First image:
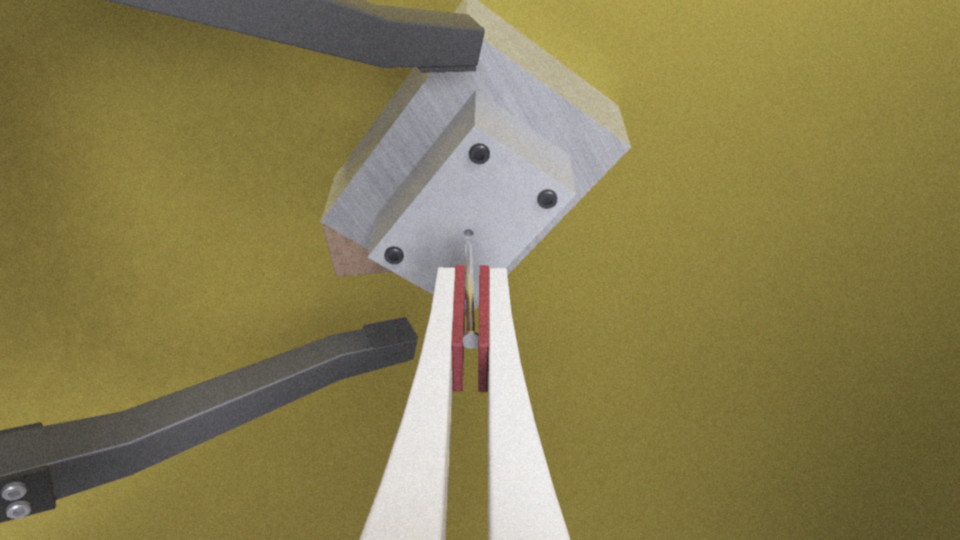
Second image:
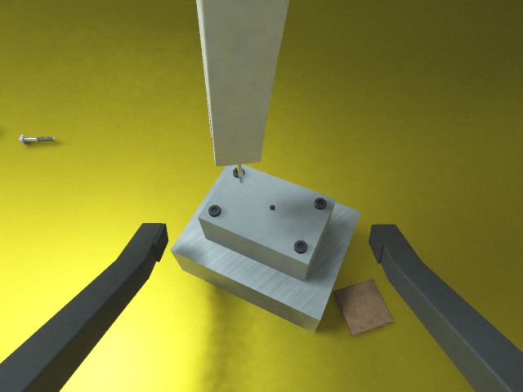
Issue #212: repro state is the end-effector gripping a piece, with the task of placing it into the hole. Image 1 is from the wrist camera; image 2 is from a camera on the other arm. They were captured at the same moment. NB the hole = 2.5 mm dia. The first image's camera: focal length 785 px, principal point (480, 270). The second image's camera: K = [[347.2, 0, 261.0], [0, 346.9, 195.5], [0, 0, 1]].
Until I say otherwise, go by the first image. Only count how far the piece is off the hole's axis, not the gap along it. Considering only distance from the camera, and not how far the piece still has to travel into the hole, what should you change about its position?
Move it farther from the camera

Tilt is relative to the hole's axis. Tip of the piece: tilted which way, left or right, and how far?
2° to the left
